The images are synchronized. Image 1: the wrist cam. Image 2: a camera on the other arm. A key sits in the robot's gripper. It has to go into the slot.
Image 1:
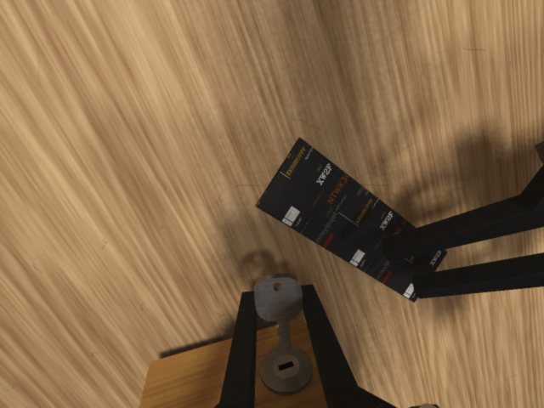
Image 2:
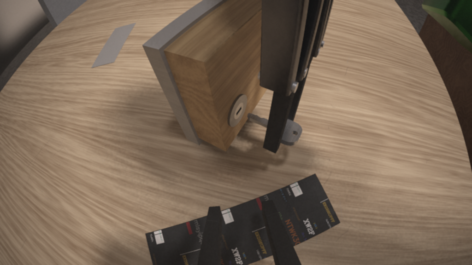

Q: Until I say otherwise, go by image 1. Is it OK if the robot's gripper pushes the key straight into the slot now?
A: Not yet. Roll the key 14° counterclockwise, as seen from its rear end. Then push it straight in.
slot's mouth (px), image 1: (286, 366)
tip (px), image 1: (284, 352)
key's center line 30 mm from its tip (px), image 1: (278, 295)
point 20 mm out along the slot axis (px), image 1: (282, 329)
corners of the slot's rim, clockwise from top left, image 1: (277, 365), (292, 361), (294, 366), (279, 371)
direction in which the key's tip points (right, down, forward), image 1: [0.10, 0.97, 0.23]
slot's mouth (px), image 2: (238, 110)
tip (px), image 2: (248, 114)
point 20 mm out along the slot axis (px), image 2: (264, 121)
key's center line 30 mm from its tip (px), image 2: (287, 131)
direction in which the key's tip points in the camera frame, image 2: [-0.86, -0.40, 0.32]
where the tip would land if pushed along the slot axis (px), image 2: (238, 110)
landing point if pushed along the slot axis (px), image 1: (286, 366)
